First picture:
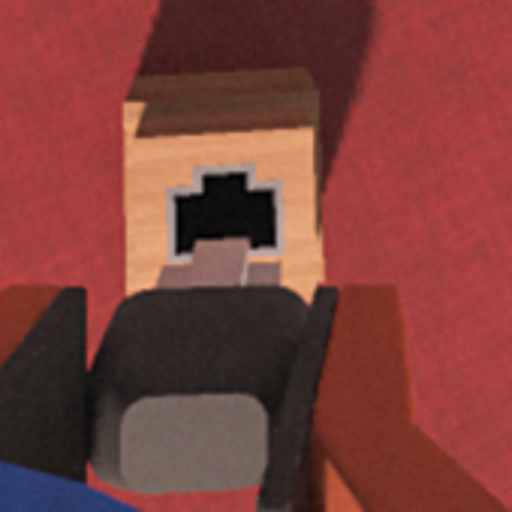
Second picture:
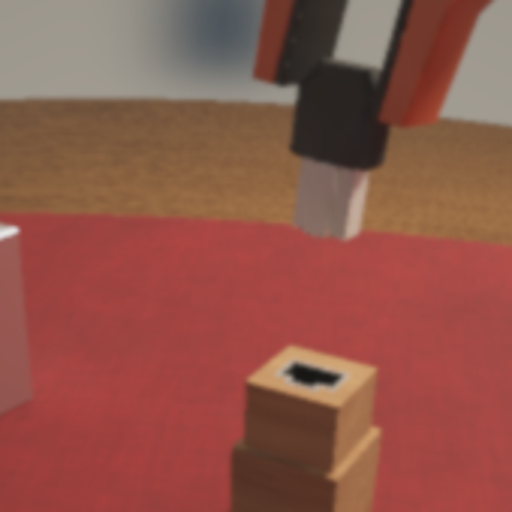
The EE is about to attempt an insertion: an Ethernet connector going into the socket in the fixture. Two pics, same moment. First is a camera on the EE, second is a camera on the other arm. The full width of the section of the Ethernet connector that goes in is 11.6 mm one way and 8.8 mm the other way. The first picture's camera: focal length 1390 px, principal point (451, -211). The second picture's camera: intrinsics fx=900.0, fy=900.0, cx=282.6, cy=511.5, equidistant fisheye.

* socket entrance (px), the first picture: (225, 221)
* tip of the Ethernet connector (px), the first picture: (222, 296)
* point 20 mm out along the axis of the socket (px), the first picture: (227, 265)
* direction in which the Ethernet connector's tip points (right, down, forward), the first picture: [-0.10, 0.04, 0.99]
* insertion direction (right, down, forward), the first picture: [-0.17, 0.07, 0.98]
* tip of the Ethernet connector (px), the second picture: (325, 230)
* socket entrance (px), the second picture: (313, 374)
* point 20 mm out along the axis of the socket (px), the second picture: (319, 288)
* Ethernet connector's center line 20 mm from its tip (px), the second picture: (340, 134)
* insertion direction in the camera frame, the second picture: [-0.05, 0.81, 0.58]
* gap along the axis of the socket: 33.0 mm
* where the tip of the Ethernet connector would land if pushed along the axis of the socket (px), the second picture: (314, 376)
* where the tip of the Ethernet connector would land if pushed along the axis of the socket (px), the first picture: (220, 217)
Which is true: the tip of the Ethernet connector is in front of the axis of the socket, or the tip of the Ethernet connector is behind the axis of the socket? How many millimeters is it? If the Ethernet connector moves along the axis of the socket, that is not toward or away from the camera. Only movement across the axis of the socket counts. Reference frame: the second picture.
0.7 mm in front
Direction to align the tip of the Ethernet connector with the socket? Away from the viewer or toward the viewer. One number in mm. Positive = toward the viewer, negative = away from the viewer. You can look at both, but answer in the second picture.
-0.7
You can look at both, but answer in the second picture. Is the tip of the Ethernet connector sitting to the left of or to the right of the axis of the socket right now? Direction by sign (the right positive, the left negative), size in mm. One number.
+0.4
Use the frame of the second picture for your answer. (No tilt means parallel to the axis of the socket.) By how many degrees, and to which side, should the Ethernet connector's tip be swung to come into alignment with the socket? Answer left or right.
4 degrees, right
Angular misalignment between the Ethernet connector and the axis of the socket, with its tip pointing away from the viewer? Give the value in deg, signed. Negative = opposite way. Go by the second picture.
0
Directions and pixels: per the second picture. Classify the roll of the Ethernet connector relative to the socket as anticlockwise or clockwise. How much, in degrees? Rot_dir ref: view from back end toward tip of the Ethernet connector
2° clockwise
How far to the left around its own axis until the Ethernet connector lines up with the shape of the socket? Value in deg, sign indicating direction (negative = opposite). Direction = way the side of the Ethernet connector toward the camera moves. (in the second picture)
-2
